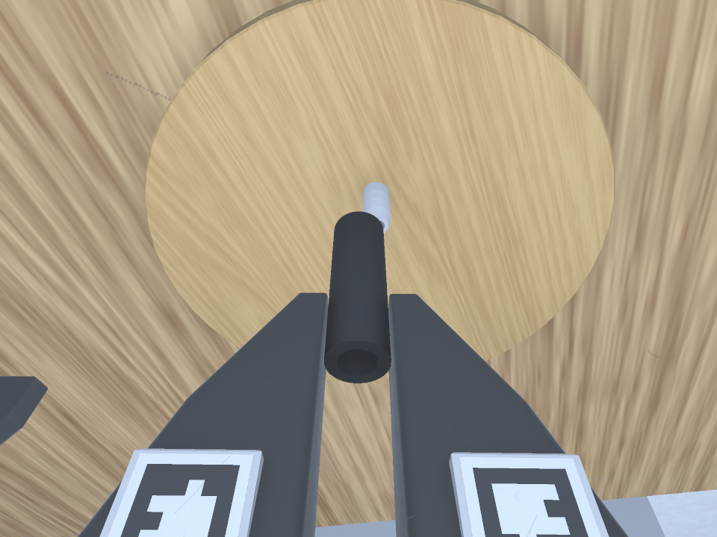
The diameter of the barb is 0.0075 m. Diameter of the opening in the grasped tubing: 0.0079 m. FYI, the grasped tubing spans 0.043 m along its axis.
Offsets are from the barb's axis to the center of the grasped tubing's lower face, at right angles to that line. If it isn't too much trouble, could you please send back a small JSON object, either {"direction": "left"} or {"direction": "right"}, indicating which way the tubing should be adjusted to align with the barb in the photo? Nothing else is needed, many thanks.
{"direction": "right"}
